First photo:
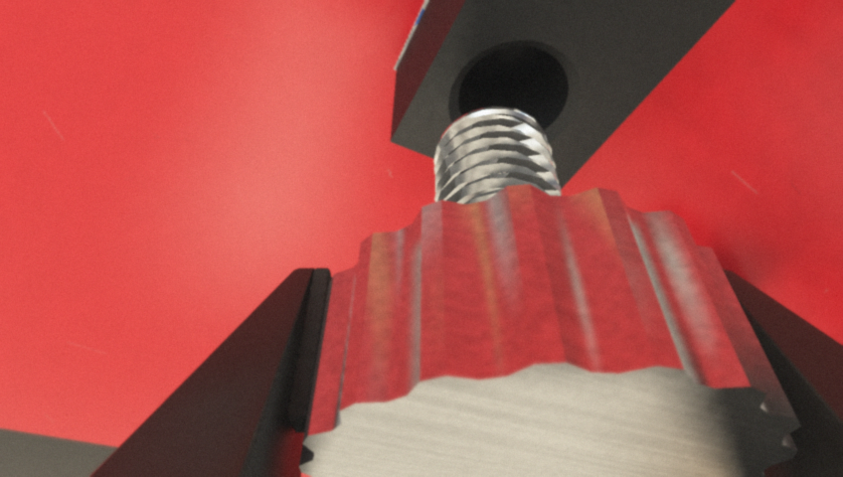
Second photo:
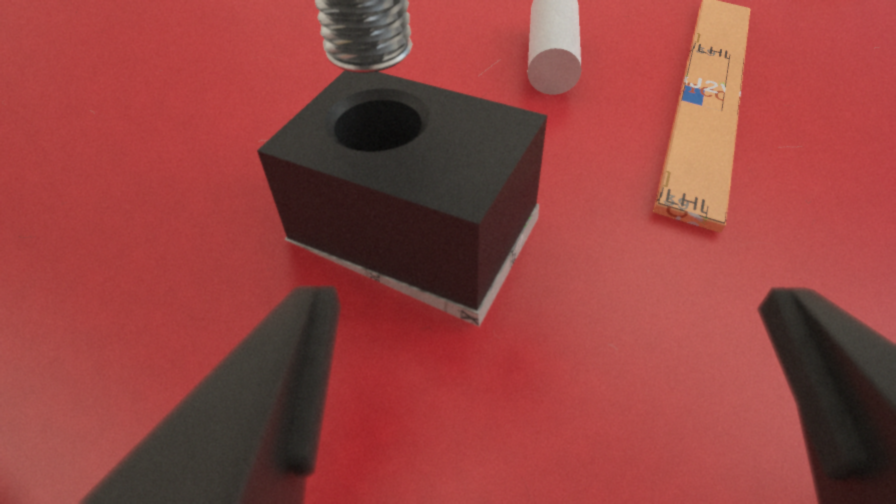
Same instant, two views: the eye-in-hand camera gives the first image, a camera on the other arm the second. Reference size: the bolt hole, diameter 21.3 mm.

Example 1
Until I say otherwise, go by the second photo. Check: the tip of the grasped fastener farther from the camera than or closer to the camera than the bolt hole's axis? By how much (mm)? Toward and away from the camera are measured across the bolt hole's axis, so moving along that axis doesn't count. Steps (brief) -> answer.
The second photo: leading end at (368, 51), bolt hole at (377, 118)
The first photo: leading end at (491, 152), bolt hole at (514, 103)
Let g be the gap along the axis, d the offset away from the second photo's camera, and s the offset to the right in the second photo
s ≈ 0.3 mm
In the second photo it looks 15.0 mm out along the axis: 0.82 g + 0.58 d = 15.0
In the first photo it looks -5.5 mm across the axis (right is positive): -0.99 d + 0.13 s = -5.5
Solving: g = 14.3 mm, d = 5.6 mm
Final answer: Farther, 5.6 mm
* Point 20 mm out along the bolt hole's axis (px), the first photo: (527, 170)
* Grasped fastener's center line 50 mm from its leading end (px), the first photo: (530, 443)
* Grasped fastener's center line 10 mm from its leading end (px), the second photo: (362, 8)
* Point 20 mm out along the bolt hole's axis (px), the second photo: (366, 40)
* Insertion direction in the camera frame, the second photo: [0.03, 0.66, 0.75]
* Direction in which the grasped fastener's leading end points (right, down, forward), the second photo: [0.03, 0.66, 0.75]
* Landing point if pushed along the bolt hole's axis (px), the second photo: (376, 104)
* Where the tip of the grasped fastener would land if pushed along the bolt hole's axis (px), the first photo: (485, 106)
